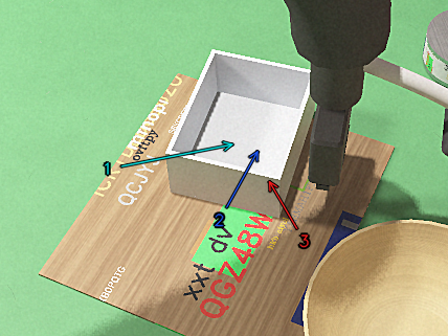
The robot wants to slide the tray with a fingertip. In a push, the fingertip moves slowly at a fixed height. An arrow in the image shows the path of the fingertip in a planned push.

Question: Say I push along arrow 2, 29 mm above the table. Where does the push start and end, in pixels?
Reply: From [226, 207] to [257, 151]

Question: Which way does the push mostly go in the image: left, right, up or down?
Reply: up

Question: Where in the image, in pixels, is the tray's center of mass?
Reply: [244, 135]

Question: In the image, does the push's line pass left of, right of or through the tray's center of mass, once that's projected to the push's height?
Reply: Right of it

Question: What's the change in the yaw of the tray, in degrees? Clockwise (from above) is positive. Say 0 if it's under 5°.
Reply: -13
